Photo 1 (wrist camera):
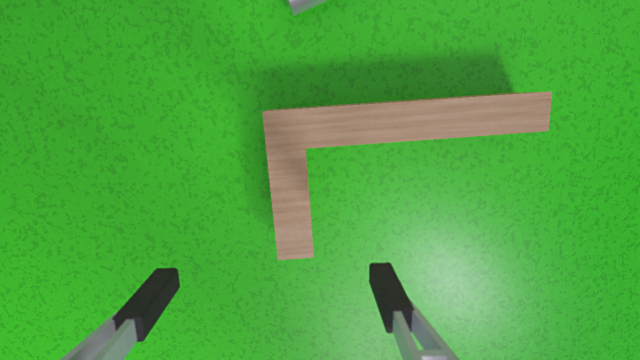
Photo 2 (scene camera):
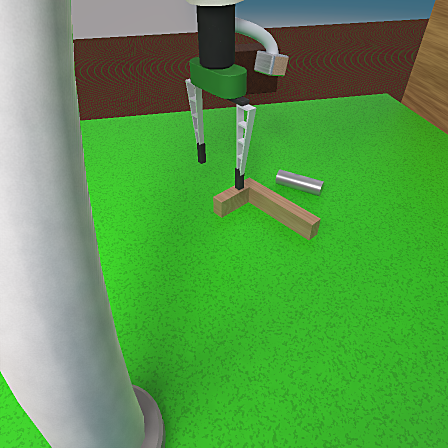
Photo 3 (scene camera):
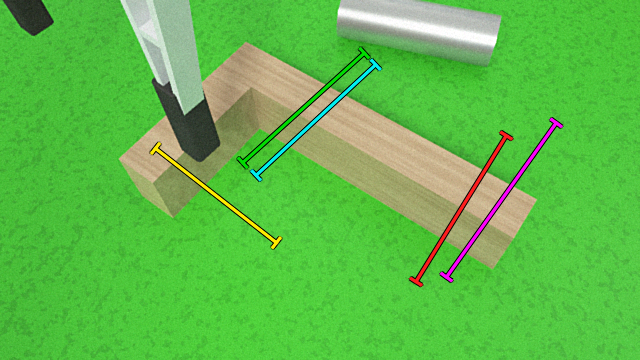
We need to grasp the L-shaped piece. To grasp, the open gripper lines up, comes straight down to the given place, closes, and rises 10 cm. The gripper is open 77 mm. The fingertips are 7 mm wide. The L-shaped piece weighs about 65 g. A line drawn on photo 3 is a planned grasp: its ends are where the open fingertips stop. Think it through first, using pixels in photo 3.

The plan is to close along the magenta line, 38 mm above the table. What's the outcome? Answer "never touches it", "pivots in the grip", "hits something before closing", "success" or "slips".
Open fingertips: [446, 277] and [556, 122]
Way in: clear.
Between the pads: nothing. They close 9 mm short of it.
Answer: never touches it
